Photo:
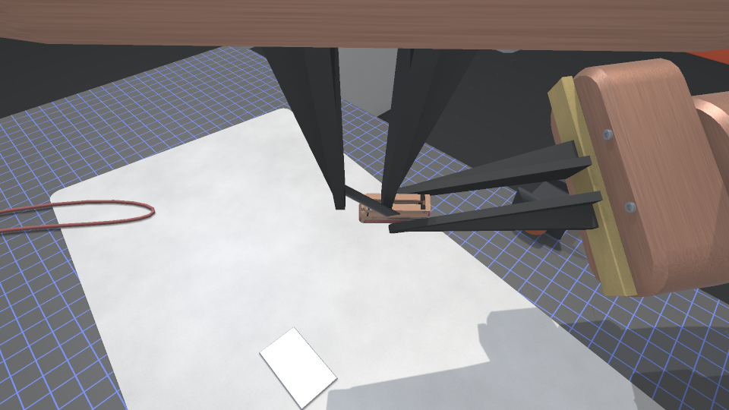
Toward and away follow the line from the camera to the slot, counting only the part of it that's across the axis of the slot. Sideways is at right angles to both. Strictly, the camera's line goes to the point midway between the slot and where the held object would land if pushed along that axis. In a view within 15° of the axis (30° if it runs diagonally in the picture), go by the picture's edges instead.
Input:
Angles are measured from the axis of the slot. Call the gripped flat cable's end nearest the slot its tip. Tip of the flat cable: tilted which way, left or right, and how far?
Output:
5° to the left
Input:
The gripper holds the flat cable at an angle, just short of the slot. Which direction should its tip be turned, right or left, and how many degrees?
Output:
Right, 5 degrees
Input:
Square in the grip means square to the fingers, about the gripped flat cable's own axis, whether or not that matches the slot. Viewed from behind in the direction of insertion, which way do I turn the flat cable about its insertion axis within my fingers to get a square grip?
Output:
Anticlockwise
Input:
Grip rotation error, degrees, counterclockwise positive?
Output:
-27°
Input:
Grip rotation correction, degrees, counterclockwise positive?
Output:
+27°
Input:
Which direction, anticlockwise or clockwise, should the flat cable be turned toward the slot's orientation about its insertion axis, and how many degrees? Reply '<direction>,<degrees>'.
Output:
anticlockwise,26
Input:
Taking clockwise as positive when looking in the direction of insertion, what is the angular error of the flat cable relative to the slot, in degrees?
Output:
26°
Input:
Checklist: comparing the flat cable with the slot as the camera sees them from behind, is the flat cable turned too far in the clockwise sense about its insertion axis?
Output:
Yes
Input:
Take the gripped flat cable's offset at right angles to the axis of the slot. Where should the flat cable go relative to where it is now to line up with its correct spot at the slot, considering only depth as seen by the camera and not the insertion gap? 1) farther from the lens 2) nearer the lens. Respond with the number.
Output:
1
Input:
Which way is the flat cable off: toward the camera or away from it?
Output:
Toward the camera, 9.4 mm.
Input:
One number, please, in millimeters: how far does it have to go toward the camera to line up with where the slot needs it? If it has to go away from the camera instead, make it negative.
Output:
-9.4 mm
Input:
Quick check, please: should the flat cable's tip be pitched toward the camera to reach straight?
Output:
Yes
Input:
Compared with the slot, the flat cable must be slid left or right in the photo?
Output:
Right
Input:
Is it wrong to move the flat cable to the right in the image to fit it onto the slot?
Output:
No
